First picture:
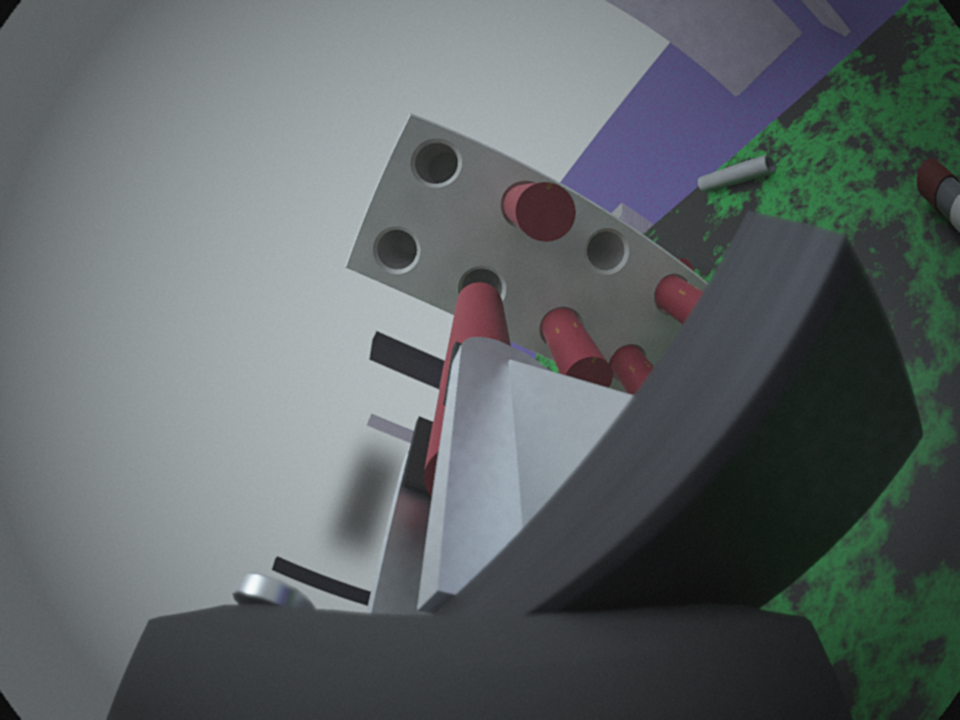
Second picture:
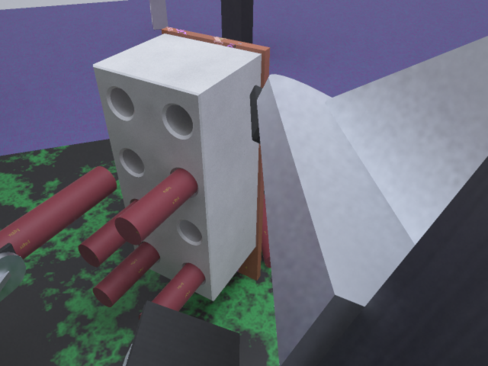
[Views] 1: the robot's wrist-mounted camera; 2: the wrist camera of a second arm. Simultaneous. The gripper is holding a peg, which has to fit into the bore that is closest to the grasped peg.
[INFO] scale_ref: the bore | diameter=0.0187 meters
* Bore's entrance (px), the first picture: (482, 289)
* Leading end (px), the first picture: (479, 305)
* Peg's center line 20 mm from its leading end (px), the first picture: (479, 322)
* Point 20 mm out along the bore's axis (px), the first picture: (482, 302)
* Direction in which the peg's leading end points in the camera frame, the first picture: [0.00, -0.45, 0.90]
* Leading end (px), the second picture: (105, 179)
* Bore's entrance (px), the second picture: (131, 162)
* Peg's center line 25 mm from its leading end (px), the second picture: (74, 201)
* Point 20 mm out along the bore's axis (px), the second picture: (109, 178)
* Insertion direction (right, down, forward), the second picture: [0.50, -0.52, 0.69]
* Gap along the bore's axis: 22.3 mm
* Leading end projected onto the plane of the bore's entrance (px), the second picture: (130, 161)
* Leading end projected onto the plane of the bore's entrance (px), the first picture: (479, 290)
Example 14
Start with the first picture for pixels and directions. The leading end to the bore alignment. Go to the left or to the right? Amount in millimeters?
1.1 mm right
